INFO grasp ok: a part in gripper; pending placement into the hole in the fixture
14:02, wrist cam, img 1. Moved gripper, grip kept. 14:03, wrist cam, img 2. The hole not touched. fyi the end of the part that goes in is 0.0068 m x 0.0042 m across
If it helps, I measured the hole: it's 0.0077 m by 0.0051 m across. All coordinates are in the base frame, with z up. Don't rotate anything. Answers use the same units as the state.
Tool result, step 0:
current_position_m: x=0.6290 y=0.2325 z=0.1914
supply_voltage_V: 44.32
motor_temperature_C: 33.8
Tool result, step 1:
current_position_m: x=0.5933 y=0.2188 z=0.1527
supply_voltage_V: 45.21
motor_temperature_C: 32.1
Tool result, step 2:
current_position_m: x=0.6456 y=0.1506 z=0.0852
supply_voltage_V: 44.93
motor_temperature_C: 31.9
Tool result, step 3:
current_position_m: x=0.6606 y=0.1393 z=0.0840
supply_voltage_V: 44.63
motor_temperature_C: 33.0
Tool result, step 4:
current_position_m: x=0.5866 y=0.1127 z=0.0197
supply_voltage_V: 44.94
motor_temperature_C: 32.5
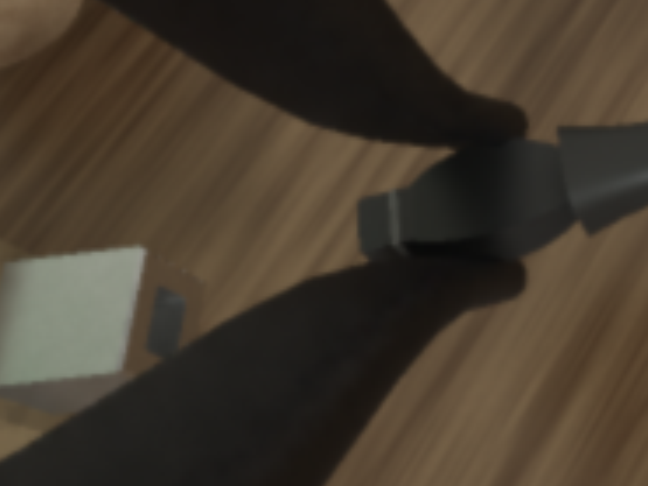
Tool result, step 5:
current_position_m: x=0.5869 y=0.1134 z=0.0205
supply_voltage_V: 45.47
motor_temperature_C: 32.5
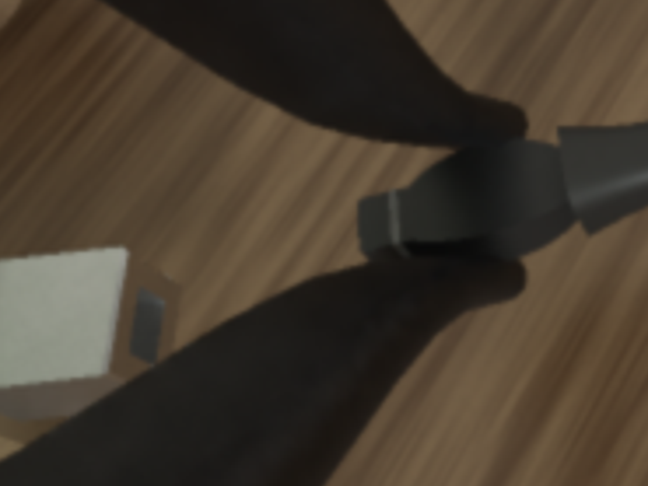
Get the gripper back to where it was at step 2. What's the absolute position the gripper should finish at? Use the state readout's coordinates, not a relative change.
x=0.6456 y=0.1506 z=0.0852
